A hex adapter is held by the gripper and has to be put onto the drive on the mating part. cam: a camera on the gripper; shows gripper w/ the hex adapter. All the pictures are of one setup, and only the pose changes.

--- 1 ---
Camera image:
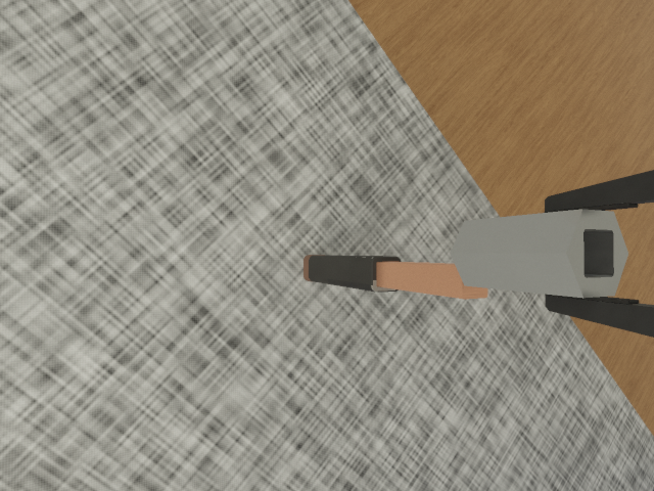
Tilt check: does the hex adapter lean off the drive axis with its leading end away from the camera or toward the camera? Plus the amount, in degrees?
0°
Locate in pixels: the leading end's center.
(477, 253)

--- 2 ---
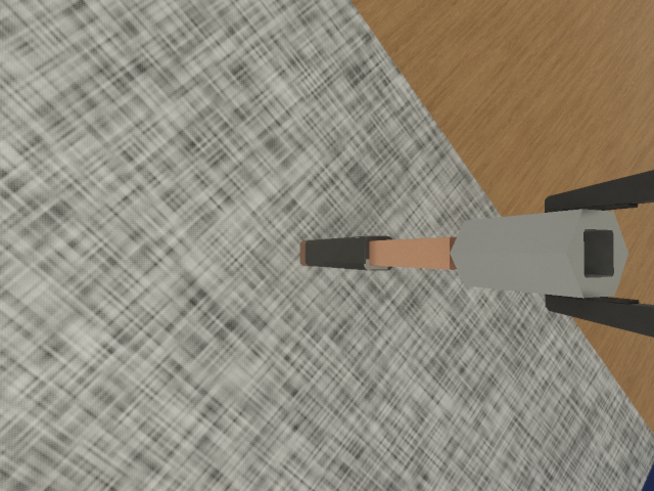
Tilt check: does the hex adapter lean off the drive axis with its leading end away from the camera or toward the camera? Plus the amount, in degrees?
0°
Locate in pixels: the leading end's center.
(477, 253)

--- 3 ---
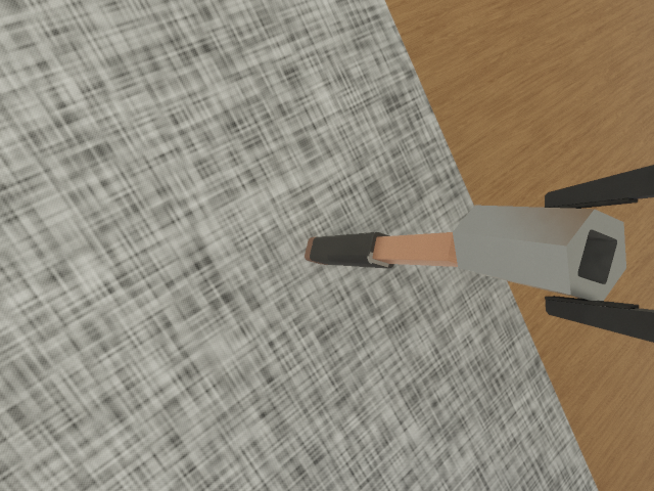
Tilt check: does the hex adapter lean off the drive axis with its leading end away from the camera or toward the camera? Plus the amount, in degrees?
2° away
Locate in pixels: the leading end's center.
(479, 240)

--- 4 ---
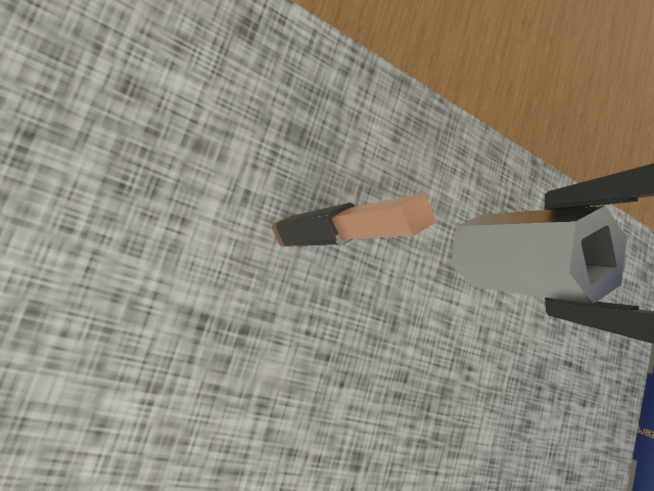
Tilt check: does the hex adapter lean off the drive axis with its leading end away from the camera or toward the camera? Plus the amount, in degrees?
0°
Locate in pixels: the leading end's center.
(477, 250)

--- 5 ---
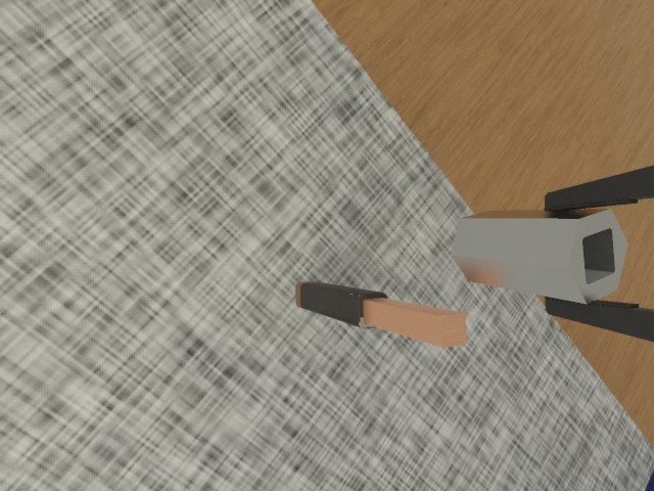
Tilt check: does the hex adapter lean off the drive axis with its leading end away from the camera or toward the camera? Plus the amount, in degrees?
1° toward
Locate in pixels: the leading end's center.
(477, 245)

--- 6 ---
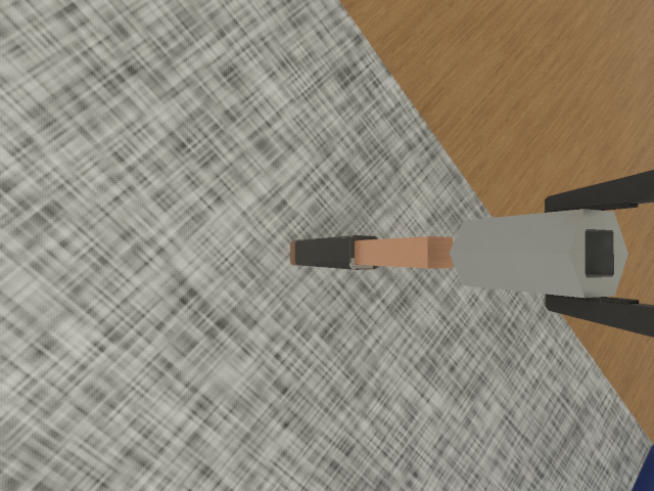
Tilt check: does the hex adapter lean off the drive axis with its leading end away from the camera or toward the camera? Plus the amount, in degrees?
1° toward
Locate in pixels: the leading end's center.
(476, 253)

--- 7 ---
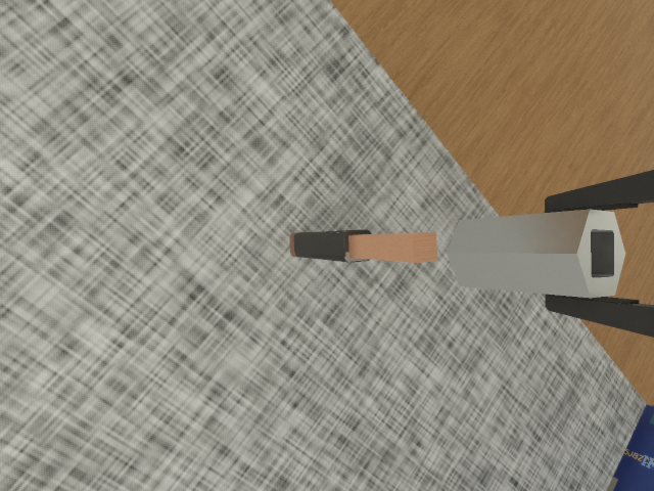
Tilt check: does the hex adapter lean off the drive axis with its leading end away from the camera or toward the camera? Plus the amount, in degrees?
7° toward
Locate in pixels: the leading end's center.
(471, 253)

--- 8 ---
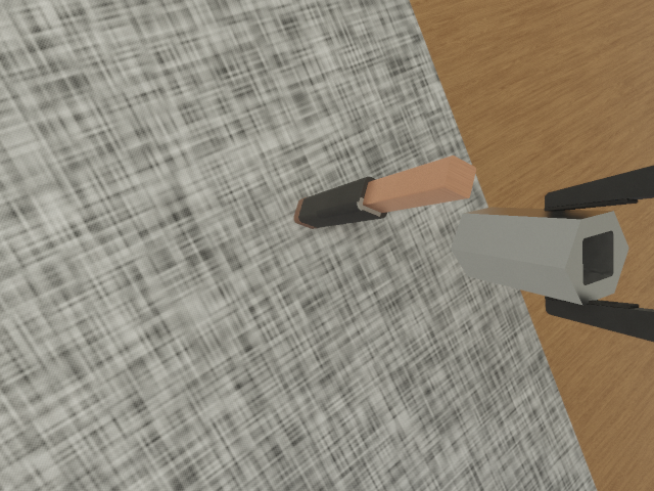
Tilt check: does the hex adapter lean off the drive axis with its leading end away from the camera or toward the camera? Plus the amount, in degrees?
1° away
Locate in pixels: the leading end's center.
(478, 241)
